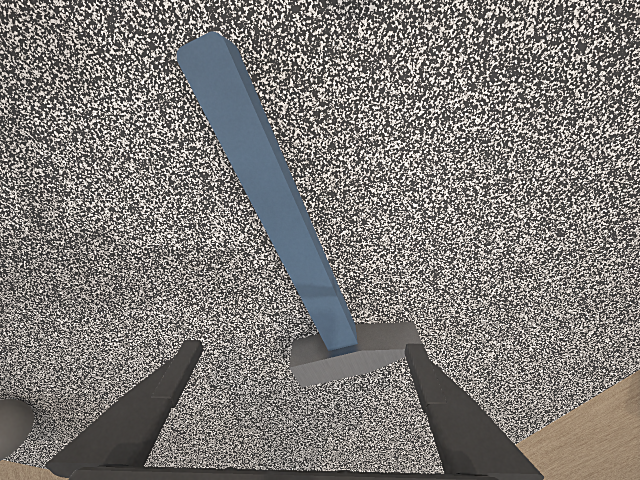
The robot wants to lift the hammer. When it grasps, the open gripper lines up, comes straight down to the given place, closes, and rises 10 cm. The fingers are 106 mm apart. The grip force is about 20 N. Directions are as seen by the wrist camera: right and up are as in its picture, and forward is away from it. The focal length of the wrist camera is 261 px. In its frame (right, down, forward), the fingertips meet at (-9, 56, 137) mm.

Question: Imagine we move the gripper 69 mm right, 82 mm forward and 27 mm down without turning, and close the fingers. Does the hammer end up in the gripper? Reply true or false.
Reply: false

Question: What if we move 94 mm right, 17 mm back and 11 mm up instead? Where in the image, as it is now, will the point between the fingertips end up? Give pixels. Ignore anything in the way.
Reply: (505, 338)

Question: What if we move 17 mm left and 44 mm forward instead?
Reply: (282, 320)

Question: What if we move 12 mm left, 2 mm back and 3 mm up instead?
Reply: (280, 342)

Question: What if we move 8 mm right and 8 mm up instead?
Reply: (319, 332)
